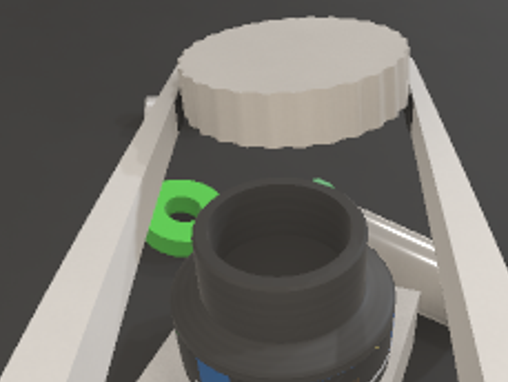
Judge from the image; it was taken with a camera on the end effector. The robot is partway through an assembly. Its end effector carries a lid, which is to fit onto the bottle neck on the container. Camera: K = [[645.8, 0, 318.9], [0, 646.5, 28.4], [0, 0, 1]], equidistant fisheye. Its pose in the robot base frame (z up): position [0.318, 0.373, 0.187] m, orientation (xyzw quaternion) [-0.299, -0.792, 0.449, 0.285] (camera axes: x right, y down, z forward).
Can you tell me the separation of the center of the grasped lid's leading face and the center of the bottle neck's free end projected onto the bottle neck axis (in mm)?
34.8 mm

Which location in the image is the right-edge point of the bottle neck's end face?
(364, 223)

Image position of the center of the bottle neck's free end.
(279, 226)

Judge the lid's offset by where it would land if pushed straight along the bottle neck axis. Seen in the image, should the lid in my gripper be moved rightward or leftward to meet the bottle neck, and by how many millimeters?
Leftward, 4.9 mm

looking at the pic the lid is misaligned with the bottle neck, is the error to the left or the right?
to the right

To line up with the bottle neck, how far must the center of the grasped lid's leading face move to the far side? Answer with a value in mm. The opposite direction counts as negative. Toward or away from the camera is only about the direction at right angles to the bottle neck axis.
-2.4

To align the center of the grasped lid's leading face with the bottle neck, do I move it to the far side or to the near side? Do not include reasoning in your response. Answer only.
near side

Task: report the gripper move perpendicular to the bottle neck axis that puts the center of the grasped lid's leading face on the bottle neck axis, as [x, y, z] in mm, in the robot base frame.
[5.1, -1.6, -0.7]

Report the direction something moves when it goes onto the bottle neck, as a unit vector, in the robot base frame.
[-0.08, 0.18, -0.98]

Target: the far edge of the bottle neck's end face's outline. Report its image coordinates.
(278, 177)

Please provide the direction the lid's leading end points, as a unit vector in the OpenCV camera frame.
[0.07, 0.96, 0.29]

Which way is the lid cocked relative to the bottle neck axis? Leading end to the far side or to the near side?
near side

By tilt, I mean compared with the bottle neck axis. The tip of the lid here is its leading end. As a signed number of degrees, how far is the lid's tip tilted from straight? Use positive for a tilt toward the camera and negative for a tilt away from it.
+6°

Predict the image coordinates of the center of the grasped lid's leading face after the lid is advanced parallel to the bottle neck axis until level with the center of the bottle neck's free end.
(298, 219)

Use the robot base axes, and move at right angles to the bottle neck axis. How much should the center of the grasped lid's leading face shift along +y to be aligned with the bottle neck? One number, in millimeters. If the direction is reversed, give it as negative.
-1.6

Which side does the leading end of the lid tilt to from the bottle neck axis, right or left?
right

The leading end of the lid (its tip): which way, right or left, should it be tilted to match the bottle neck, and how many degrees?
Left, 3°

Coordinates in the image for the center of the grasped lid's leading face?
(296, 96)

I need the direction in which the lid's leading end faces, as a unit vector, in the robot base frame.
[-0.04, 0.29, -0.96]

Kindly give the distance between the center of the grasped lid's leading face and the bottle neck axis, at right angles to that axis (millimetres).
5.4 mm
